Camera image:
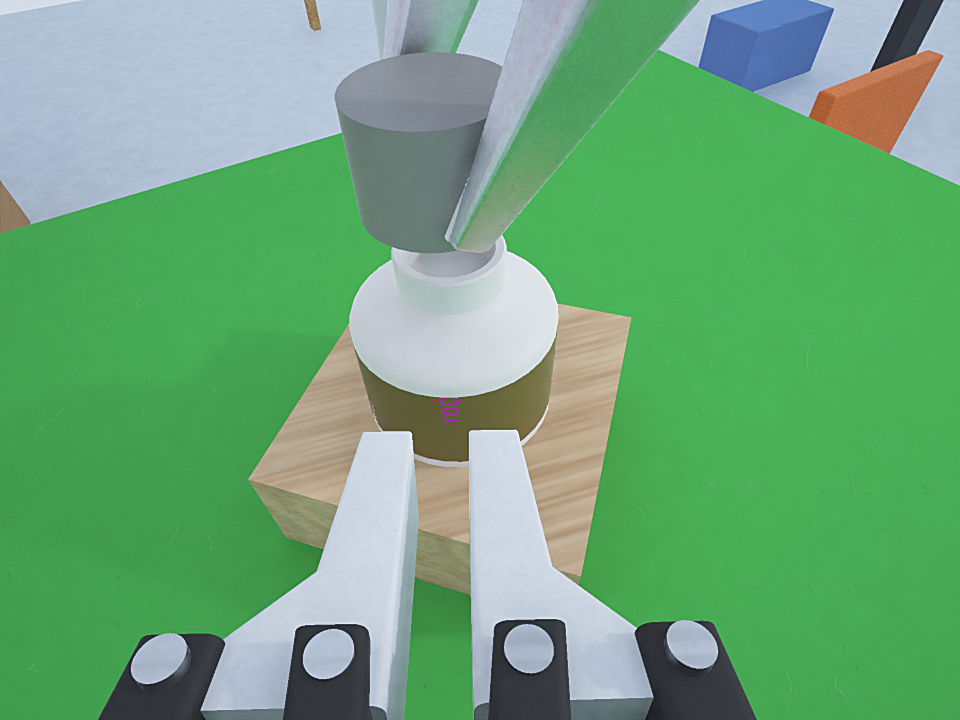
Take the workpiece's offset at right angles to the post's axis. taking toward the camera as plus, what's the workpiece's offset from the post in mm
+13 mm
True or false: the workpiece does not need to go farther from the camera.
False
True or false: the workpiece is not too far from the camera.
True
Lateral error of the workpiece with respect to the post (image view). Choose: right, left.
Left
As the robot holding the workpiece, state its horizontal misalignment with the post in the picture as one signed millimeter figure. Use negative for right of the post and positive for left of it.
+2 mm
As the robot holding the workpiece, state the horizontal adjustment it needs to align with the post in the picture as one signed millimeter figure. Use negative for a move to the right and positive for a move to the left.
-2 mm
